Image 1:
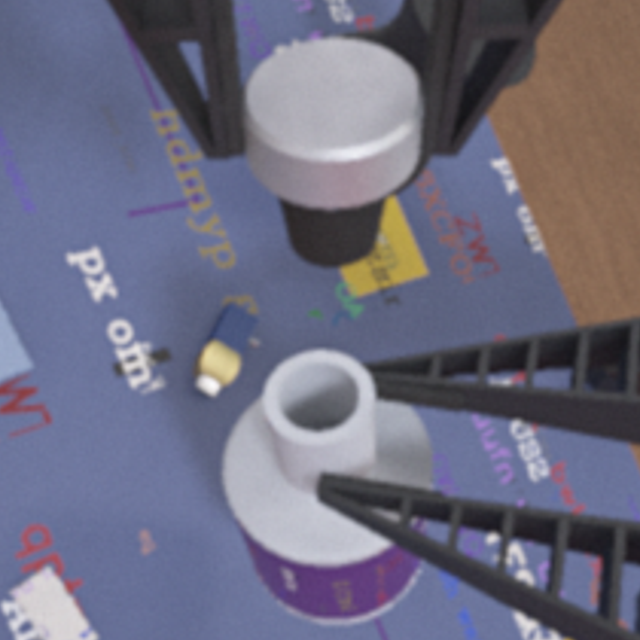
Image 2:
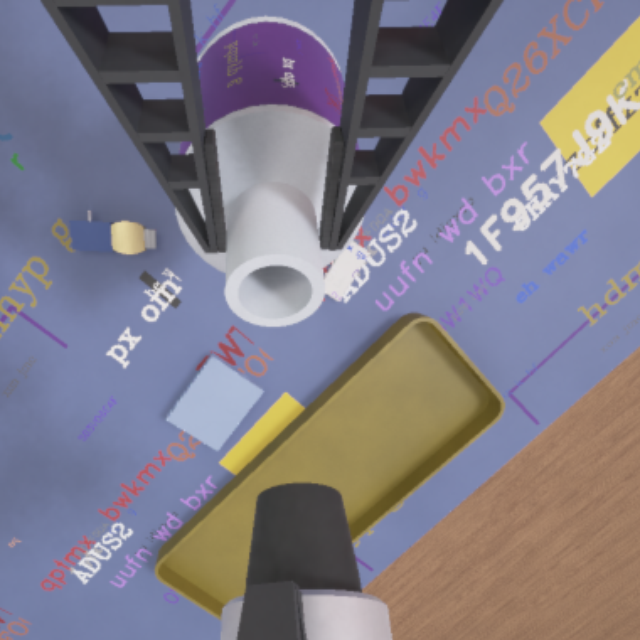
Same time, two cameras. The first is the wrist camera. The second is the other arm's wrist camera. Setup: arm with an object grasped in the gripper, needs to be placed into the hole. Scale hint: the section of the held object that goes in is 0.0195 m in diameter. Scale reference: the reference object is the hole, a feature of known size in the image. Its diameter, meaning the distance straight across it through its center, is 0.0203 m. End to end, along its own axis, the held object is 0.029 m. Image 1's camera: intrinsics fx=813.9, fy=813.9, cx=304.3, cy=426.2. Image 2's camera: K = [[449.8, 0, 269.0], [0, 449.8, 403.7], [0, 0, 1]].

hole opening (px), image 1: (318, 396)
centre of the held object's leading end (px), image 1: (333, 233)
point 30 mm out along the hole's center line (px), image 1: (309, 321)
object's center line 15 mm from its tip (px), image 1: (332, 167)
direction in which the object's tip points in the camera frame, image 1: [0.04, 0.51, 0.86]
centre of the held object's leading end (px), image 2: (299, 499)
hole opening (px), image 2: (275, 293)
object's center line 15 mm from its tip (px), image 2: (302, 582)
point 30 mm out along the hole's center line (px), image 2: (279, 386)
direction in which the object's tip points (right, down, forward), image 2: [-0.01, -0.84, 0.55]
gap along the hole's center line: 60.5 mm
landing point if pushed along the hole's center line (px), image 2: (284, 272)
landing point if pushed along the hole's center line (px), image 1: (346, 409)
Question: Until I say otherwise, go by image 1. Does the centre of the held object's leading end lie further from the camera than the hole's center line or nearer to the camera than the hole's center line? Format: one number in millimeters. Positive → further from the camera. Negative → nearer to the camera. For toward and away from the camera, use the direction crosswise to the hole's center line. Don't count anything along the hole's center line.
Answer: -4.6
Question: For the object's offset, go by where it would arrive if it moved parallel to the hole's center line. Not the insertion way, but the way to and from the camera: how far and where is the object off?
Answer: 4.6 mm too close to the camera
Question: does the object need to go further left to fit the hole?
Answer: yes
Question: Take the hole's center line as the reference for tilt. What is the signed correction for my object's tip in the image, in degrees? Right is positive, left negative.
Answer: 3°
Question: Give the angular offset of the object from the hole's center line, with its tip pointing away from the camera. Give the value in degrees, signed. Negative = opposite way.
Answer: 0
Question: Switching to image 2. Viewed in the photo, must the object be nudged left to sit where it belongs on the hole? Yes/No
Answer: Yes
